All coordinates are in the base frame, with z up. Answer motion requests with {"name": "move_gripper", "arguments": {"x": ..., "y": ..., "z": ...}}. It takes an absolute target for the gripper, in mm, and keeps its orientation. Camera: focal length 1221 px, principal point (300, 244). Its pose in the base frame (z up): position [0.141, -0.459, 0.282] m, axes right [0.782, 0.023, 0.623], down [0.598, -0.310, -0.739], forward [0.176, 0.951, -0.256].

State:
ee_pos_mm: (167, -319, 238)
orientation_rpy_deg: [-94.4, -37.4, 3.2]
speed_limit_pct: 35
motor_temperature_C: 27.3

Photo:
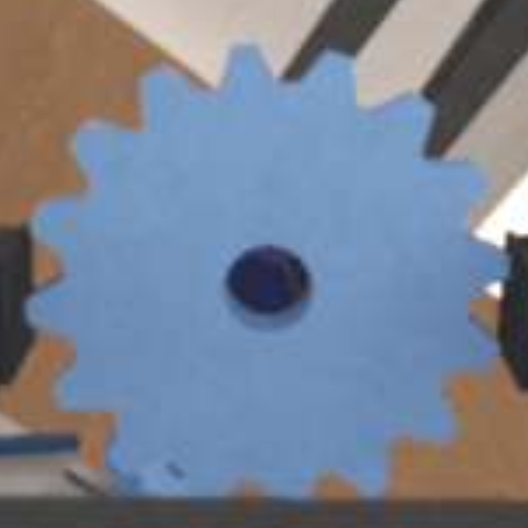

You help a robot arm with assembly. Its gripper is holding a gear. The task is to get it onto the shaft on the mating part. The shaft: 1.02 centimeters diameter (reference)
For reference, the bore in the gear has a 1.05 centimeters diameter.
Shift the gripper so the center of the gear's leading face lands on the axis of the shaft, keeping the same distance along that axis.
{"name": "move_gripper", "arguments": {"x": 167, "y": -320, "z": 234}}

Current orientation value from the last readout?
[-94.4, -37.4, 3.2]
